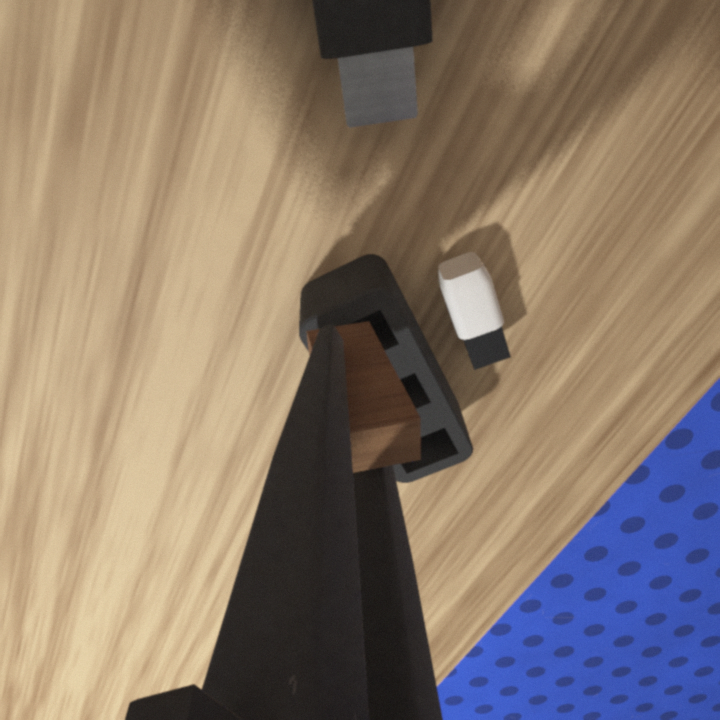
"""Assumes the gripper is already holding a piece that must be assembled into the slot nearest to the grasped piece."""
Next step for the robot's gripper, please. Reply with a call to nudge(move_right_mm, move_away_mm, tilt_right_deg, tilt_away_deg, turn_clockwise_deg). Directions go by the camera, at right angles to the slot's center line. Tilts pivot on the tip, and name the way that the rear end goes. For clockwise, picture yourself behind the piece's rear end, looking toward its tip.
nudge(7.3, 2.8, -9, 3, -24)
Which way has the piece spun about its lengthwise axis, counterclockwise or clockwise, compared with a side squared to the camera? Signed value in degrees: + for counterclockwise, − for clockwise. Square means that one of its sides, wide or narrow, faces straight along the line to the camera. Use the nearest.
-15.3
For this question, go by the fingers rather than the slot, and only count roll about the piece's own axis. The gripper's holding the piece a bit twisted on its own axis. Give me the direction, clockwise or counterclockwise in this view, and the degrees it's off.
Clockwise, 23.7°
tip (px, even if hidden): [339, 343]
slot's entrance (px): [360, 340]
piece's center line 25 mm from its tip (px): [354, 381]
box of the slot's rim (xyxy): [319, 309, 399, 370]
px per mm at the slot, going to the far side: 2.4
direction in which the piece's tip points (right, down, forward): [-0.22, -0.49, 0.85]
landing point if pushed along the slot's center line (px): [338, 336]
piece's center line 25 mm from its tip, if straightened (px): [342, 386]
